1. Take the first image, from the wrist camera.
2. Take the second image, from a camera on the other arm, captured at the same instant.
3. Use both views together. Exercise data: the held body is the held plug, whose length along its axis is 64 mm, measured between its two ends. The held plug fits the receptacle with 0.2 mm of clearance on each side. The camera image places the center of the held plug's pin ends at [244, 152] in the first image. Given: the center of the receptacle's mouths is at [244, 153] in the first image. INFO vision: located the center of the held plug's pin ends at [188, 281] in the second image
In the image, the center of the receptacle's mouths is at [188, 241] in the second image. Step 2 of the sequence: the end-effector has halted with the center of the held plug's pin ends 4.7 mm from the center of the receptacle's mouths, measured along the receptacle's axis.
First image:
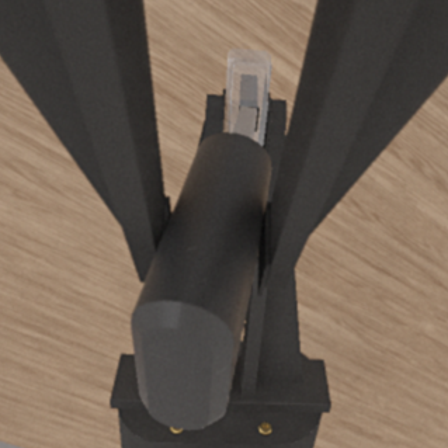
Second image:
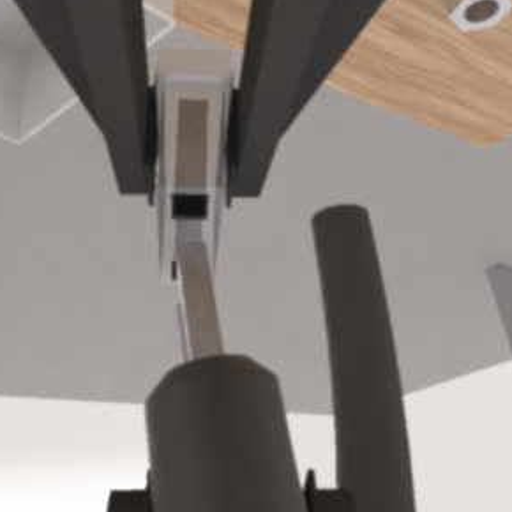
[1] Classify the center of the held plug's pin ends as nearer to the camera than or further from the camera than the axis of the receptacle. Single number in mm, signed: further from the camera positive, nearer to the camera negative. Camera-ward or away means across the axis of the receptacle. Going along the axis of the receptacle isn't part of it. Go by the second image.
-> 4.0
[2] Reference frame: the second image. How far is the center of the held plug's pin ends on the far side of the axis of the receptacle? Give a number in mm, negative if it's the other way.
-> 4.0
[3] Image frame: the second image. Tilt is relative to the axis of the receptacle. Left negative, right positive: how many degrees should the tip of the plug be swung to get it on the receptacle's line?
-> 10°
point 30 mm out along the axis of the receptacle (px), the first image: [244, 235]
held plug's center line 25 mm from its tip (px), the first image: [225, 220]
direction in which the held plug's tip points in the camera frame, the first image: [0.14, -0.67, 0.73]
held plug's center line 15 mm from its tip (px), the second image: [203, 385]
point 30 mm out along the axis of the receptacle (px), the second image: [180, 467]
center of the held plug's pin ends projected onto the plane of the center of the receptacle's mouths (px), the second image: [189, 253]
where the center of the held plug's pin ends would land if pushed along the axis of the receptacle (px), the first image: [245, 141]
